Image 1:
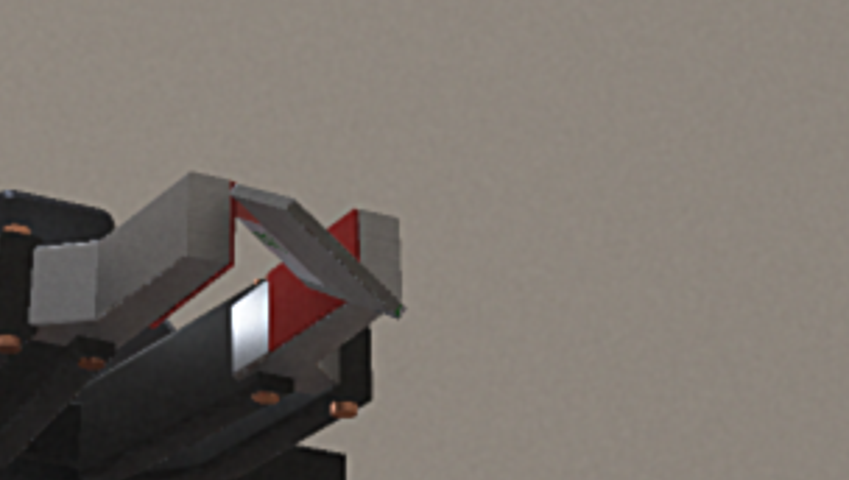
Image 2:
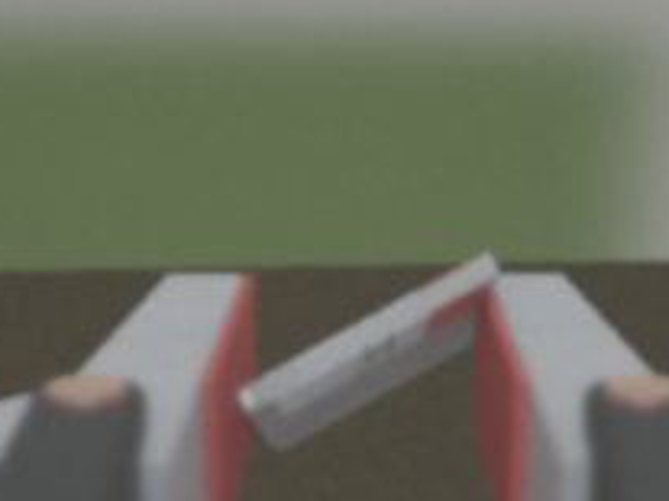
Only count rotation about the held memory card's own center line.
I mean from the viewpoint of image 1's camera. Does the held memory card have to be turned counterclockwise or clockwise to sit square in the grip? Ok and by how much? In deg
Counterclockwise, 30 deg
